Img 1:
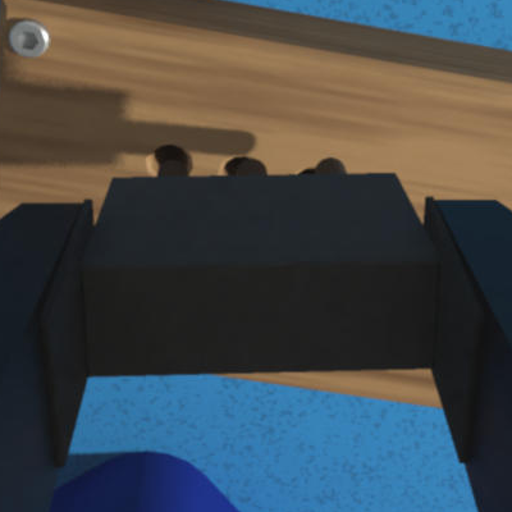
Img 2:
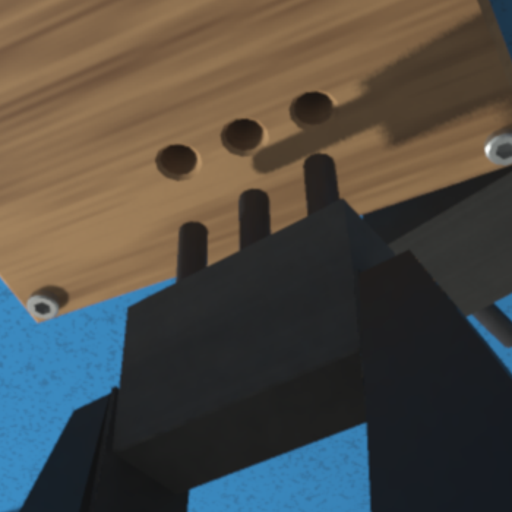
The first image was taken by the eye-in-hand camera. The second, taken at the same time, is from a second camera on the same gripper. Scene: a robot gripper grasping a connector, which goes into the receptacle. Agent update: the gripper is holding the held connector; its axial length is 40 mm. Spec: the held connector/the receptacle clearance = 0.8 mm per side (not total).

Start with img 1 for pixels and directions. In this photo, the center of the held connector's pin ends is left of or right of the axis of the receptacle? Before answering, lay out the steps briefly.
Leading end at (251, 173), receptacle at (241, 175)
Gap along the axis ≈ 9.2 mm
Pushed straight in, it lands at (251, 145)
Its miss has a component of 10.2 px right
Scale that way ≈ 6.08 px/mm
Offset = 10.2 / 6.08 = 1.7 mm
Answer: Right
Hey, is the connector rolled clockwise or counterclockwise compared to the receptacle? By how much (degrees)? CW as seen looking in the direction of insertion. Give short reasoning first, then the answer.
Across its leading end, its midline runs from (158, 174) to (344, 171)
Matched to the receptacle, that would run from (159, 158) to (342, 187)
So it's rolled about 11° counterclockwise
Answer: Counterclockwise, 11°
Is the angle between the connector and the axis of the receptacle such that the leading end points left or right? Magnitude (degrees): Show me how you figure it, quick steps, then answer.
Leading end at (251, 173)
30 mm back along its center line: (258, 272)
If it were straight, that would be at (251, 298)
The difference has a component of 6.8 px right
At about 8.56 px/mm, that's 6.8 / 8.56 = 0.8 mm
Its back end leans asin(0.8 / 30) = 2° that way, so its leading end points left
Answer: Left, 2°
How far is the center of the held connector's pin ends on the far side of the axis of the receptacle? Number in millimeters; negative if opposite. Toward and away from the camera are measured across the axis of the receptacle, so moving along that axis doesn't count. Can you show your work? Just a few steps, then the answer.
Img 1: leading end at (251, 173), receptacle at (241, 175)
Img 2: leading end at (253, 199), receptacle at (244, 137)
Let g be the gap along the axis, d the offset away from img 1's camera, and s the offset to the right in img 1
s ≈ 1.7 mm
In img 1 it looks -0.3 mm out along the axis: 0.49 g + 0.87 d - 0.01 s = -0.3
In img 2 it looks 9.6 mm out along the axis: 0.56 g - 0.65 d + 0.51 s = 9.6
Solving: g = 9.2 mm, d = -5.5 mm
Answer: -5.5
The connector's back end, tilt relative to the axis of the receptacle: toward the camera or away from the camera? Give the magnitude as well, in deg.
Toward, 7°
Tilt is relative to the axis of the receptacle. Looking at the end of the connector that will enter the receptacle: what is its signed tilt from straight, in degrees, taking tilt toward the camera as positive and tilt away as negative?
-7°
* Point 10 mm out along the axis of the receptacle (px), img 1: (240, 207)
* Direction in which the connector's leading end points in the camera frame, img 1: [-0.03, -0.24, 0.97]
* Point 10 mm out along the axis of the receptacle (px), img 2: (242, 174)
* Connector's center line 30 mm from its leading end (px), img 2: (258, 361)
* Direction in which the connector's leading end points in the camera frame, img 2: [0.03, -0.64, 0.77]
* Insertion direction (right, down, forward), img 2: [0.08, -0.56, 0.83]
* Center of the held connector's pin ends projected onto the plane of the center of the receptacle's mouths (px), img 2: (255, 164)
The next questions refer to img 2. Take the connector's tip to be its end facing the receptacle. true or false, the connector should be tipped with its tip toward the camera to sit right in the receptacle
false
